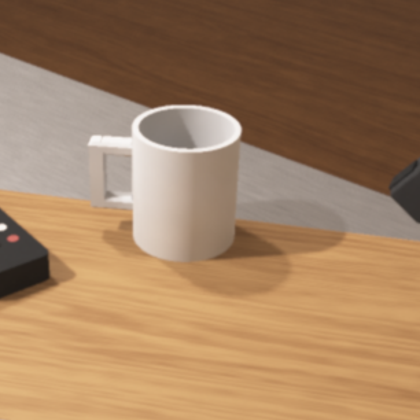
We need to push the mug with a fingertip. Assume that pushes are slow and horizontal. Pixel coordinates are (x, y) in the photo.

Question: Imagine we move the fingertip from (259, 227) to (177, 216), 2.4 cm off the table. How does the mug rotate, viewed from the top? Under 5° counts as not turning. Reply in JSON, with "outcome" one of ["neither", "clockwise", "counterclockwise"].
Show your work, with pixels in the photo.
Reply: In the photo, it goes mostly left.
The center of mass is at (175, 189). Projected to the push's height, it's at (175, 202).
The push's line passes below the center of mass.
Pushing left, below the center of mass, turns it clockwise.
Answer: {"outcome": "clockwise"}
